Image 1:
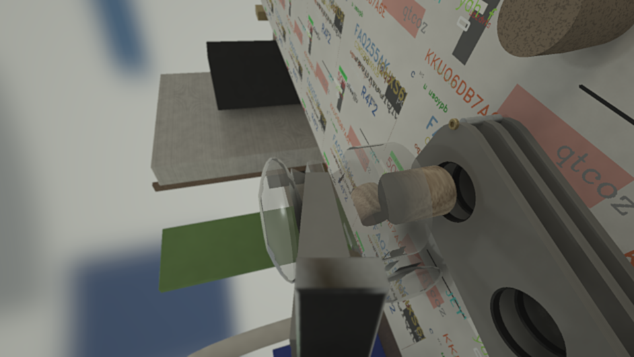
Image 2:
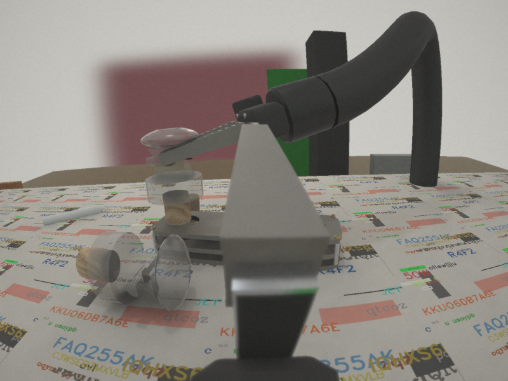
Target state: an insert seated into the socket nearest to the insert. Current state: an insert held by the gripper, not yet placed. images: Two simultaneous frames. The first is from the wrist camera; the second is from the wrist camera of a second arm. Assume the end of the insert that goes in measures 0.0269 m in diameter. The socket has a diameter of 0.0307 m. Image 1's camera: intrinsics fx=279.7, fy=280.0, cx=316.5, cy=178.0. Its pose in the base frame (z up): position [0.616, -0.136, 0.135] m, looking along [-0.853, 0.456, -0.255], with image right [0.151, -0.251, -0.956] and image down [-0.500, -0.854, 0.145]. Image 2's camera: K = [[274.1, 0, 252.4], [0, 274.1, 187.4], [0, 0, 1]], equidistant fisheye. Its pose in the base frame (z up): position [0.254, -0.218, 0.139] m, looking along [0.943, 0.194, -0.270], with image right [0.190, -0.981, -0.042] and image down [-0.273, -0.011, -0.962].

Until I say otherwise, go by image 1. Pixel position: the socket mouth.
(450, 192)
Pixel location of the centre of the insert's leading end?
(438, 189)
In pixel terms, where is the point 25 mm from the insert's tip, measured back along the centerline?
(398, 197)
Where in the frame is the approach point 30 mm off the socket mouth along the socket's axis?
(400, 201)
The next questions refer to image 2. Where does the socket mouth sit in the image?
(184, 220)
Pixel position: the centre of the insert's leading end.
(178, 220)
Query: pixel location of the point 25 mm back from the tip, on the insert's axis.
(175, 197)
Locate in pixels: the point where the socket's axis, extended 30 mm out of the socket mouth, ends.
(181, 193)
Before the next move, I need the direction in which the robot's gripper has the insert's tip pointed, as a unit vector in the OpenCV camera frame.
[0.04, 0.96, 0.27]
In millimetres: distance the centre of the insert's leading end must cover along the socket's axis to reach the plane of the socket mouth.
2.1 mm
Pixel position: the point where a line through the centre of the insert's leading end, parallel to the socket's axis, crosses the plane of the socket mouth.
(179, 222)
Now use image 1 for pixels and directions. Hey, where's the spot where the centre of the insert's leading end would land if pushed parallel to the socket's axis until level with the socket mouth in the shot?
(442, 189)
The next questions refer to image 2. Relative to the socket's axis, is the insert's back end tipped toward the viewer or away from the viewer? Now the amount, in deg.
0°
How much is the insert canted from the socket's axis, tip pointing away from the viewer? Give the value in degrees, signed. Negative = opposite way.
0
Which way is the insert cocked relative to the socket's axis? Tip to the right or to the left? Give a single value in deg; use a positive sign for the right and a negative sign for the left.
0
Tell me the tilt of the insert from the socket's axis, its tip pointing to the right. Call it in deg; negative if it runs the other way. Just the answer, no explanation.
0
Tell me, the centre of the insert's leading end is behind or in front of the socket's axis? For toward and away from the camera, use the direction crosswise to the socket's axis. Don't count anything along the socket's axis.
in front
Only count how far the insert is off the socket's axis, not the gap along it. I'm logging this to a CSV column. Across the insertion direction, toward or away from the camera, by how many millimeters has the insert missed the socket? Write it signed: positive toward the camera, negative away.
2.2
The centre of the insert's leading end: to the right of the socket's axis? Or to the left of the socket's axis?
left
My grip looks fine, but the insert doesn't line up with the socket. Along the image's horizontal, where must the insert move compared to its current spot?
To the right of it.
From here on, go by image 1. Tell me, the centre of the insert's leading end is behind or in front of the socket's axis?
behind
